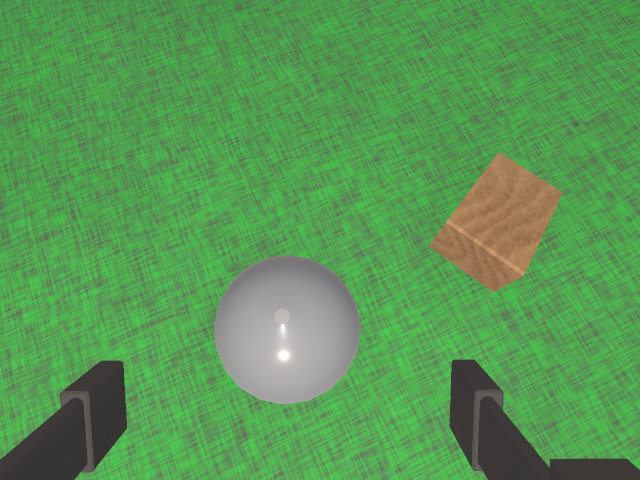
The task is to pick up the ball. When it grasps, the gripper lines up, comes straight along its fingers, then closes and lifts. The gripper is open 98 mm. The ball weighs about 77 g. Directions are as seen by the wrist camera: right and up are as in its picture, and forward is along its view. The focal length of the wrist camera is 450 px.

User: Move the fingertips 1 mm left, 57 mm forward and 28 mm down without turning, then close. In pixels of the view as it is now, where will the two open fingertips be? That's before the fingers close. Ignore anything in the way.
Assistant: [180, 415] and [408, 414]

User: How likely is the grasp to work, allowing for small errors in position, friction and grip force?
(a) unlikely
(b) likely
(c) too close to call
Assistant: a

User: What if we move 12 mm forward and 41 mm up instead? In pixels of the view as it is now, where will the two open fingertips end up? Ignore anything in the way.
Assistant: [141, 259] and [439, 258]

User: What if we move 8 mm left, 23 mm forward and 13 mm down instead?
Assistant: [130, 409] and [407, 408]

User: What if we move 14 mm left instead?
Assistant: [79, 395] and [403, 394]
